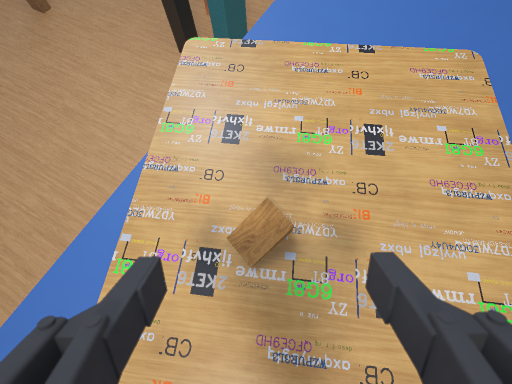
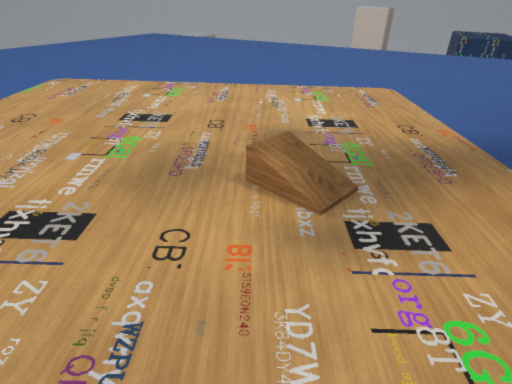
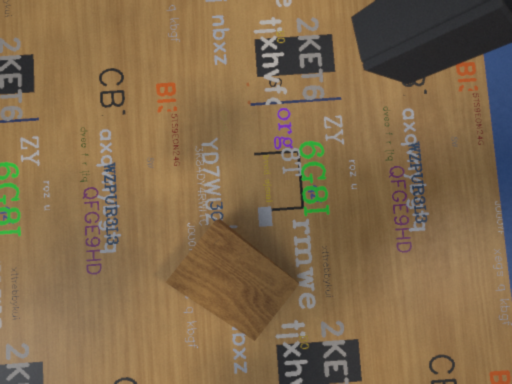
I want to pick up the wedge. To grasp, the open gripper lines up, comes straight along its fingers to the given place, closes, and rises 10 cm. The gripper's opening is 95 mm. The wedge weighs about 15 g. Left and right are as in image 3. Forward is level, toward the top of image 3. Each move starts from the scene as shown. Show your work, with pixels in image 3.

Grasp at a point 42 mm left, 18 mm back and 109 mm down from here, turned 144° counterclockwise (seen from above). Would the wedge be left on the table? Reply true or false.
Open fingertips: [201, 382] and [283, 204]
Their height above the table: 11 mm
Way in: clear.
The fingers overlap it by 25 mm from their tips.
Width at the pads: 41 mm
Once gripped, the pads press on it about 5° from head-on.
Weight: about 15 g
Center of mass: [226, 272]
The pads can hold that.
Answer: false

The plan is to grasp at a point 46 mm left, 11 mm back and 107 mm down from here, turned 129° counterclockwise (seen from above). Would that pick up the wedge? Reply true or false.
Open fingertips: [171, 354] and [296, 202]
Their height above the table: 13 mm
Way in: clear.
The fingers overlap it by 23 mm from their tips.
Width at the pads: 36 mm
Once gripped, the pads press on it head-on.
Weight: about 15 g
Center of mass: [226, 272]
The pads can hold that.
Answer: true

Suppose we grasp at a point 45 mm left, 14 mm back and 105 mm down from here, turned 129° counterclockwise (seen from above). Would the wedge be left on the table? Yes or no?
Open fingertips: [172, 362] and [298, 208]
Their height above the table: 14 mm
Way in: clear.
The fingers overlap it by 18 mm from their tips.
Width at the pads: 36 mm
Once gripped, the pads press on it head-on.
Weight: about 15 g
Center of mass: [226, 272]
The pads can hold that.
Answer: No

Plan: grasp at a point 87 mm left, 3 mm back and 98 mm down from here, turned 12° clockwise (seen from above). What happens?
Open fingertips: [140, 369] and [146, 162]
Their height above the table: 22 mm
Way in: clear.
The fingers overlap it by 9 mm from their tips.
They meet a corner or a slope.
That's too steep for friction to hold.
Answer: It slips out of the fingers as they lift.

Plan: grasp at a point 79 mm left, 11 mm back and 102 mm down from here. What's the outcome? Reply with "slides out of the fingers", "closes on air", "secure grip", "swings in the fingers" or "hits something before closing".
Open fingertips: [146, 181] and [183, 381]
Their height above the table: 18 mm
Way in: clear.
The fingers overlap it by 15 mm from their tips.
They meet a corner or a slope.
That's too steep for friction to hold.
Answer: slides out of the fingers
